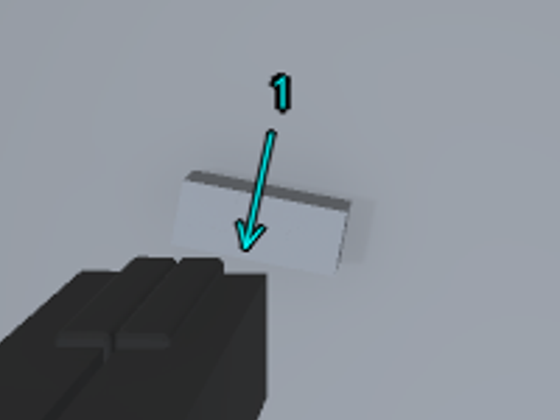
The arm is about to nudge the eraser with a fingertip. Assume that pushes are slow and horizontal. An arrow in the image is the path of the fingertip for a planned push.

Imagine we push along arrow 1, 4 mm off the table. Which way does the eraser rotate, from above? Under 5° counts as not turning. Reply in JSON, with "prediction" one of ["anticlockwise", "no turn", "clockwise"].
{"prediction": "anticlockwise"}
